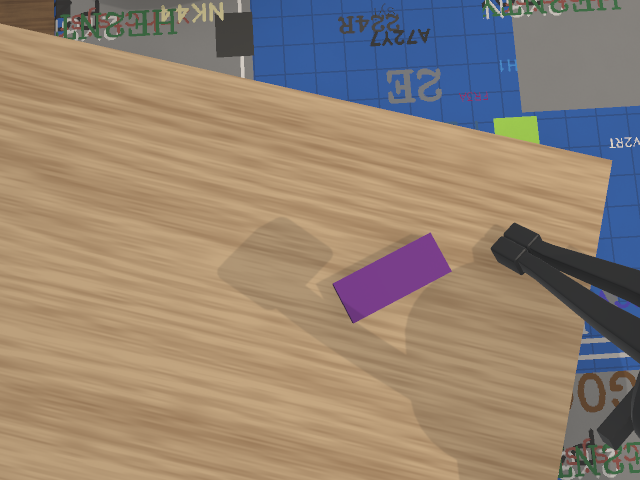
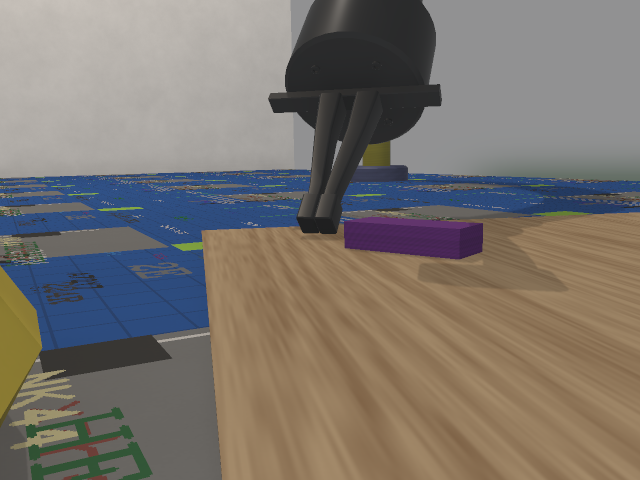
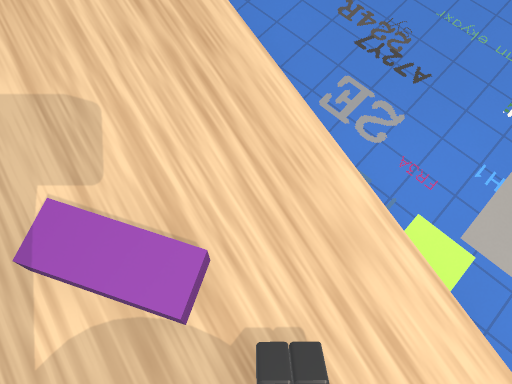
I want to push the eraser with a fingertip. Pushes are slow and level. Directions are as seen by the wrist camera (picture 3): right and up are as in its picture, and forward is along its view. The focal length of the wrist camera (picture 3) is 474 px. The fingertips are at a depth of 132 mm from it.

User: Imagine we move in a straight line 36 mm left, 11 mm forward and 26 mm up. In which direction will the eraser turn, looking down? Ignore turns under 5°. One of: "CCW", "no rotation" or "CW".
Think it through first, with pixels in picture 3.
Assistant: The push goes from [288, 359] to [166, 258].
In picture 3, it goes mostly left.
The center of mass is at [115, 260].
The push's line passes above the center of mass.
Pushing left, above the center of mass, turns it counterclockwise.
Answer: CCW
